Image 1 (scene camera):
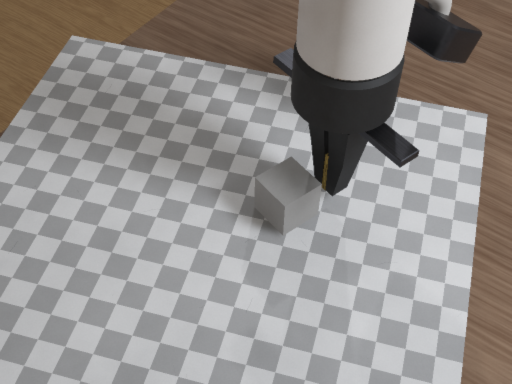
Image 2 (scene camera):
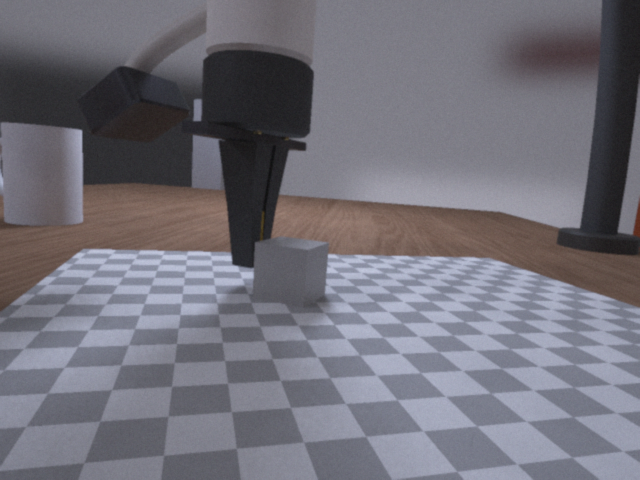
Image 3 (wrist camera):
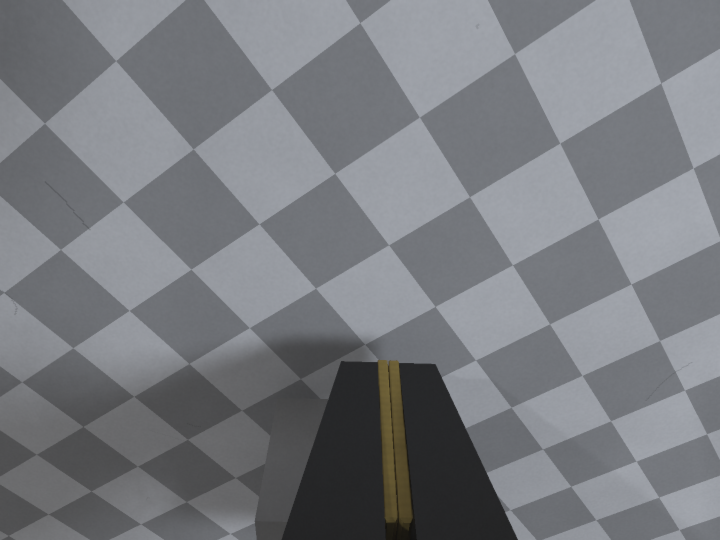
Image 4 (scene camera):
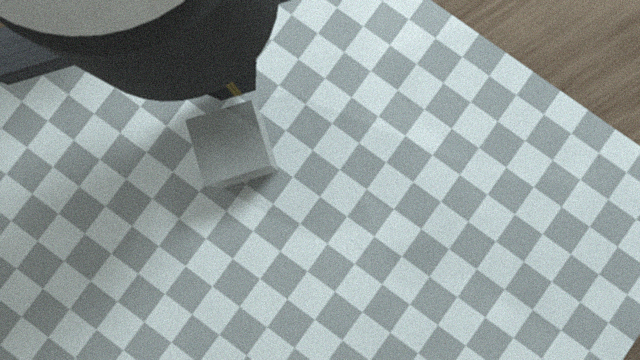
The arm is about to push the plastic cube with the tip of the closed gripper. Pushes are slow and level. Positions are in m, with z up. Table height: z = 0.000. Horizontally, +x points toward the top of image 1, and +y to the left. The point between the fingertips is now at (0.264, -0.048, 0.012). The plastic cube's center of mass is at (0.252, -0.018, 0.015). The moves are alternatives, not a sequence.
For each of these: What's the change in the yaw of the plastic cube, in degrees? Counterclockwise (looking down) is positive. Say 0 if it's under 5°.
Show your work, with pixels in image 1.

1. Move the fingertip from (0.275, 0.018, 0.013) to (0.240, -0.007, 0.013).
Center of mass: (287, 195)
Path: (232, 171) to (271, 211)
Looking along the push, its line passes 0.015 m right of the center of mass.
Pushing on the right turns it counterclockwise.
Answer: 55

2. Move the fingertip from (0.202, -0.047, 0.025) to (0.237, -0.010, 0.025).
Center of mass: (287, 195)
Path: (337, 247) to (275, 203)
Looking along the push, its line passes 0.016 m left of the center of mass.
Pushing on the left turns it clockwise.
Answer: -33

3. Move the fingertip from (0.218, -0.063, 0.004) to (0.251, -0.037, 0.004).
Center of mass: (287, 195)
Path: (356, 247) to (314, 207)
Looking along the push, its line passes 0.014 m right of the center of mass.
Pushing on the right turns it counterclockwise.
Answer: 25
